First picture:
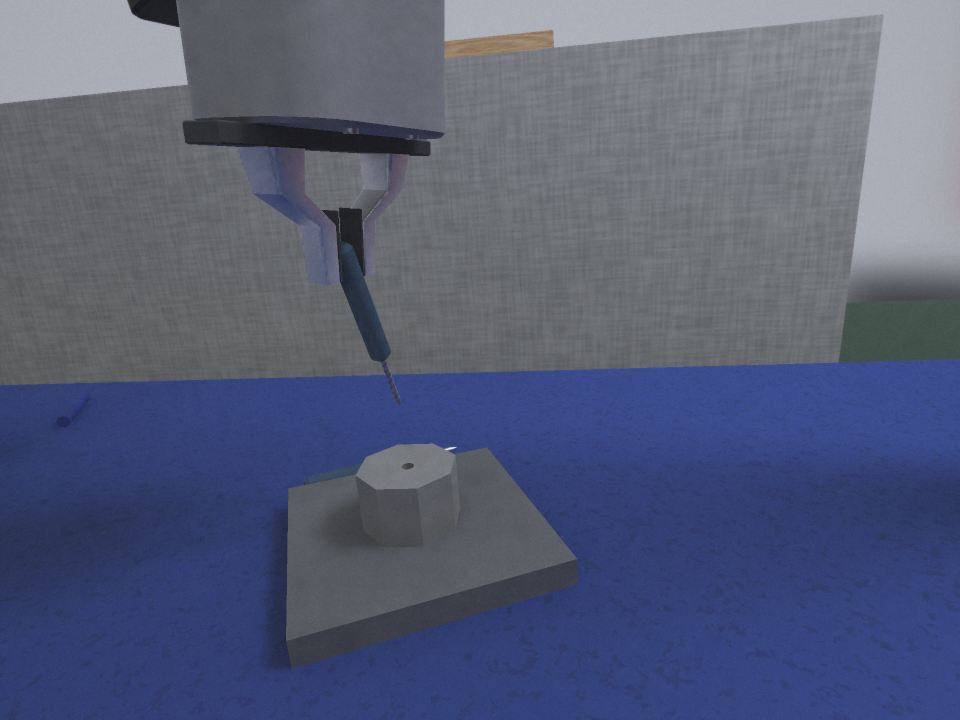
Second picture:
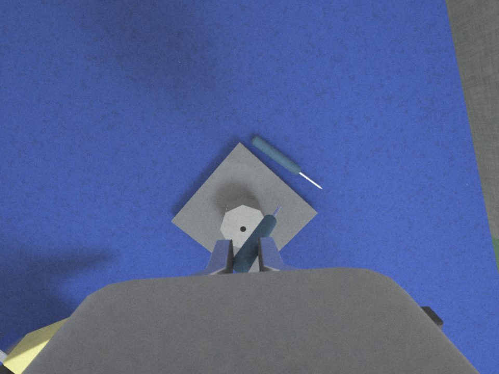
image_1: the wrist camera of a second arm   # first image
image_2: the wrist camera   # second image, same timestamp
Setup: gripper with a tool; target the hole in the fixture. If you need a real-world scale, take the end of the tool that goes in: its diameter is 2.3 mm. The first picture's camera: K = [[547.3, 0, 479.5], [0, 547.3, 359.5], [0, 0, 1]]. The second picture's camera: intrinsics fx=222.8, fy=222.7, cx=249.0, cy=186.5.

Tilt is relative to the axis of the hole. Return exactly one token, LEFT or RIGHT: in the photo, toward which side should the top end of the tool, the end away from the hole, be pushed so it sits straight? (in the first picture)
RIGHT
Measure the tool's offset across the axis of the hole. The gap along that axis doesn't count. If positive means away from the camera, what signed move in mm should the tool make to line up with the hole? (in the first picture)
-37.9 mm
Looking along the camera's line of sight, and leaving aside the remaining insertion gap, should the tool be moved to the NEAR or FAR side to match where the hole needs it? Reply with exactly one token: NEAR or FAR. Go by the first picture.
NEAR
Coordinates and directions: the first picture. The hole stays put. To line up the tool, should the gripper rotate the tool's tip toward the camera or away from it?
Rotate the tip 19° toward the camera.
